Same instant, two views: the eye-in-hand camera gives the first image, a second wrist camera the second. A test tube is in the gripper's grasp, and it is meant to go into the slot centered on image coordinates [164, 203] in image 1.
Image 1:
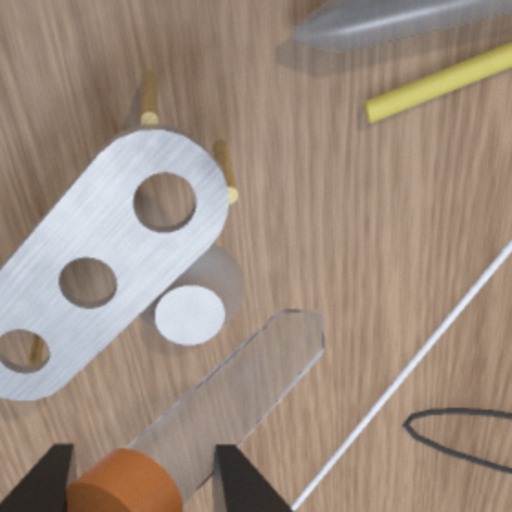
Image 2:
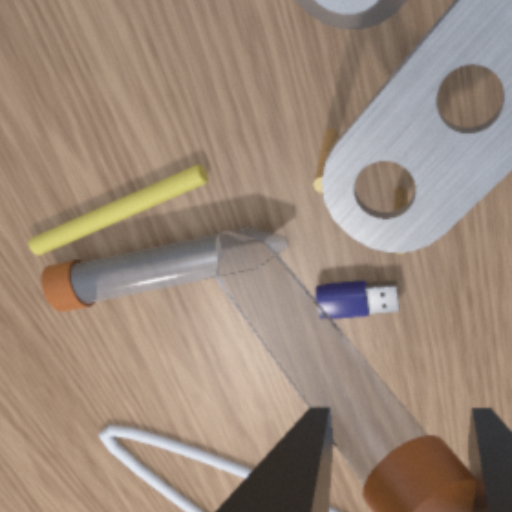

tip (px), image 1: (316, 317)
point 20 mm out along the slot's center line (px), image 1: (165, 236)
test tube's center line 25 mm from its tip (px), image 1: (274, 358)
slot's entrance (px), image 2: (384, 190)
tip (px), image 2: (224, 238)
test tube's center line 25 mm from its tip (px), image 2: (268, 295)
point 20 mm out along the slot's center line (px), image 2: (383, 224)
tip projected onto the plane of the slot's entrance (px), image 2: (252, 159)
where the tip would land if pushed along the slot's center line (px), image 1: (291, 234)
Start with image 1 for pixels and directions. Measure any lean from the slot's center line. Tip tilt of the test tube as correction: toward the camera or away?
As correction, the tip should be tilted 15° toward the camera.
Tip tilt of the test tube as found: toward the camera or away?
As found, the tip is tilted 15° away from the camera.
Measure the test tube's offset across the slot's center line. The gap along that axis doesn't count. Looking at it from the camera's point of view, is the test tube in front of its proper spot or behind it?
behind
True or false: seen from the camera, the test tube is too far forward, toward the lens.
False
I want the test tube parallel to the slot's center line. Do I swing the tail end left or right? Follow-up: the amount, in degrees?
right, 30°
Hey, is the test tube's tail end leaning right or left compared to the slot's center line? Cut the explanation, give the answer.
left
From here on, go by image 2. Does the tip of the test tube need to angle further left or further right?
Further right
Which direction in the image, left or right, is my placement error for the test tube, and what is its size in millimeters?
Left, 39.1 mm
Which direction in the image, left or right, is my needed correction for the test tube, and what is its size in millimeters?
Right, 39.1 mm
